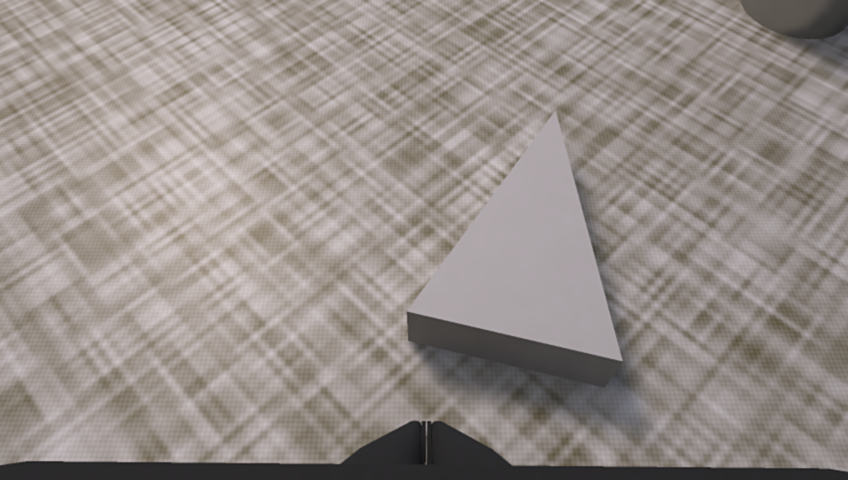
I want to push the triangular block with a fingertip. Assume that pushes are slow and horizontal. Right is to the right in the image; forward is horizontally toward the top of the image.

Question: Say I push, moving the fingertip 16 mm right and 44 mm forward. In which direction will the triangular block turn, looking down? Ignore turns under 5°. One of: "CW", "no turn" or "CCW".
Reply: CW

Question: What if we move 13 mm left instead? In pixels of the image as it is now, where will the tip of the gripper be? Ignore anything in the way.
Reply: (373, 452)

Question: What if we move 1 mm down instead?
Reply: (426, 452)

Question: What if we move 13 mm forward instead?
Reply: (426, 399)
